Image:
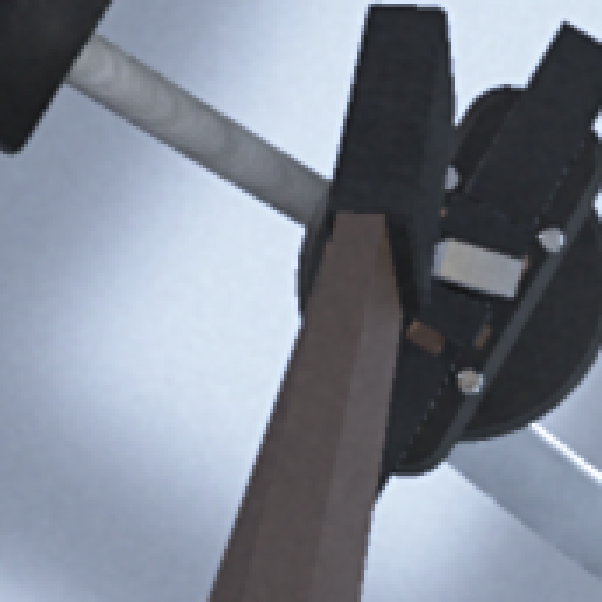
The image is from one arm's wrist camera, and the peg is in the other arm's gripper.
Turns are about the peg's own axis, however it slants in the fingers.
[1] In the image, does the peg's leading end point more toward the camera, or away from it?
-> toward

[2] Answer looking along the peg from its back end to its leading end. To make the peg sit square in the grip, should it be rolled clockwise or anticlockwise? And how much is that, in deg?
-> 13° anticlockwise
